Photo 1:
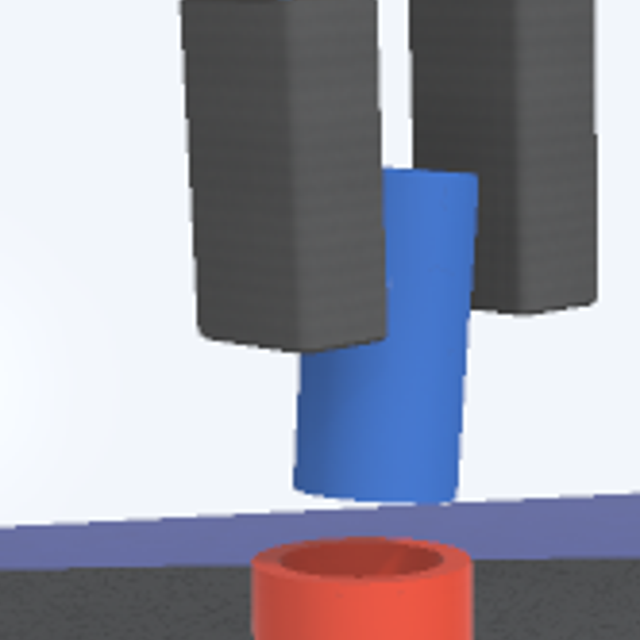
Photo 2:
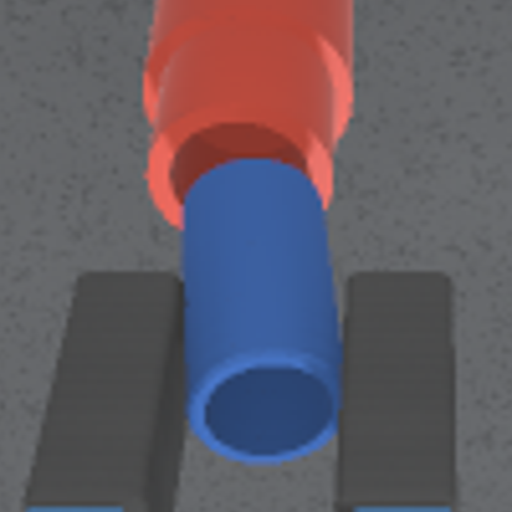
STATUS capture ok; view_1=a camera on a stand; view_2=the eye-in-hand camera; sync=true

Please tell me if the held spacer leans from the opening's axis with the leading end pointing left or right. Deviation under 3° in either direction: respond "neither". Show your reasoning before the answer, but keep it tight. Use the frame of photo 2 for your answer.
Leading end at [252, 215]
20 mm back along its center line: [263, 345]
If it were straight, that would be at [242, 347]
The difference has a component of 21.0 px right
At about 10.42 px/mm, that's 21.0 / 10.42 = 2.0 mm
Its tail end leans asin(2.0 / 20) = 6° that way, so its leading end points left
Answer: Left
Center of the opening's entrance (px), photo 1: [361, 559]
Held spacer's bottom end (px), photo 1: [375, 492]
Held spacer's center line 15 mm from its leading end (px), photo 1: [385, 326]
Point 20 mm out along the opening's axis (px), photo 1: [358, 340]
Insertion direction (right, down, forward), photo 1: [0.00, 0.94, 0.33]
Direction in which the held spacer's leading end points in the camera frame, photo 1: [-0.07, 0.96, 0.26]
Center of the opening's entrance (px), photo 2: [240, 178]
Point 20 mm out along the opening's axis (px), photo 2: [229, 304]
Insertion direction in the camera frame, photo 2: [-0.03, -0.64, 0.77]
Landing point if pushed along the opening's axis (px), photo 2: [255, 179]
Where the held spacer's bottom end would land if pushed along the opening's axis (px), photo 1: [375, 557]
